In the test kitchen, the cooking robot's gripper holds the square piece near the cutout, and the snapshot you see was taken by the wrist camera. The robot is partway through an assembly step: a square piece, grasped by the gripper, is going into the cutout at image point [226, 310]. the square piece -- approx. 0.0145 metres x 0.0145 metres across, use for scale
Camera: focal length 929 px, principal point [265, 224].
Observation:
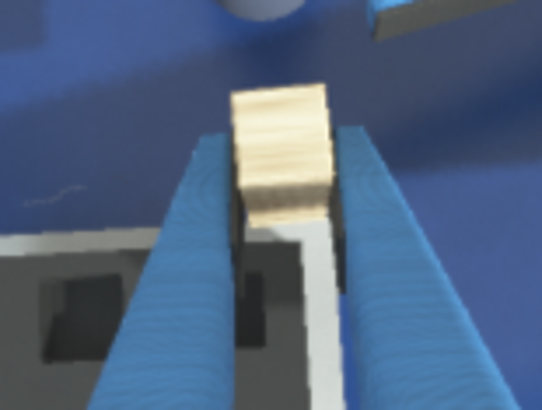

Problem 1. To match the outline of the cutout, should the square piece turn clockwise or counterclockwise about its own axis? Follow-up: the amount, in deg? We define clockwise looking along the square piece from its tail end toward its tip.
clockwise, 3 deg

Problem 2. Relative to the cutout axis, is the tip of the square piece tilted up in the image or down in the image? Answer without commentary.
down

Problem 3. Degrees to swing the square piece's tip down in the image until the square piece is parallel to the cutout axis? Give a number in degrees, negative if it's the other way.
-3

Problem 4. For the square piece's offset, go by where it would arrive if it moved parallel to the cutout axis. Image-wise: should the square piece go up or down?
Down

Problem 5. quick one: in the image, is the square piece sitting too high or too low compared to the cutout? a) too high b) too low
a

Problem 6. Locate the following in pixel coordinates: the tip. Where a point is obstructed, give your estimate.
[284, 188]

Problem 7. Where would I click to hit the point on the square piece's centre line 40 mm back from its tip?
[281, 133]

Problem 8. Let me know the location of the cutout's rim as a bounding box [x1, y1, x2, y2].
[186, 270, 266, 351]

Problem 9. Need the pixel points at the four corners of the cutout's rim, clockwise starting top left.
[186, 274], [262, 270], [266, 347], [189, 351]

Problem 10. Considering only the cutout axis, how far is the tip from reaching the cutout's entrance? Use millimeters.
Can't tell exactly from nearly end-on: about 3 to 24 mm. A look from the side would settle it.

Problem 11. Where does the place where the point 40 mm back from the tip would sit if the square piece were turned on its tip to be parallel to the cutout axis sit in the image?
[278, 146]

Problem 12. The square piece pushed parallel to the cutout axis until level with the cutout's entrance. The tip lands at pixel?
[286, 202]
